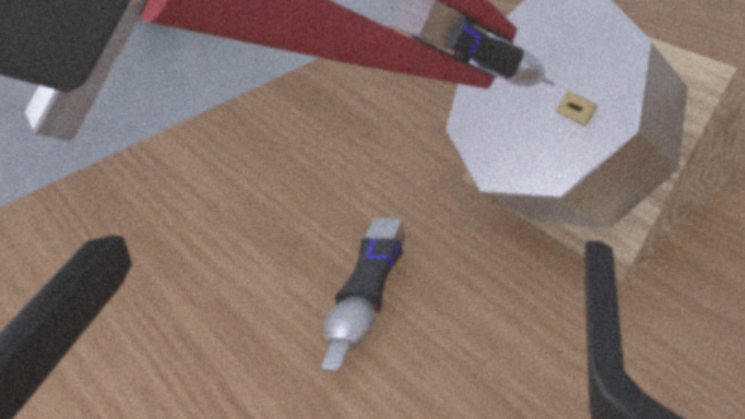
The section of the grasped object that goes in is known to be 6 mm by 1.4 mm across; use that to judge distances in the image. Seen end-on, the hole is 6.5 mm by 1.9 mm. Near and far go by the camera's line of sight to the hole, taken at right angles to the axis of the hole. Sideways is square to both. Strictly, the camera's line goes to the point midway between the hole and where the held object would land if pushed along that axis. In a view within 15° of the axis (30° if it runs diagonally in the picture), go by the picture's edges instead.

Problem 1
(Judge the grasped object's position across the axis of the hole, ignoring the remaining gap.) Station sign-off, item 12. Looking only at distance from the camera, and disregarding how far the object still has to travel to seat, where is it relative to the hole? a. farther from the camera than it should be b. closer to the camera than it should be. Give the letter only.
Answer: b
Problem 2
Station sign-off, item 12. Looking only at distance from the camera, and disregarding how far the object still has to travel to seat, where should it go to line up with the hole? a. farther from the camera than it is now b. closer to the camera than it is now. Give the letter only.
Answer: a
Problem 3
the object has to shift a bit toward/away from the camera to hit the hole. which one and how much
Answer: away, 2.7 mm
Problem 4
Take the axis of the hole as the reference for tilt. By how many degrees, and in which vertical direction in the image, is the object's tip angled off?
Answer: 8° up
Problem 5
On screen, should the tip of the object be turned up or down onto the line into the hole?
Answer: down
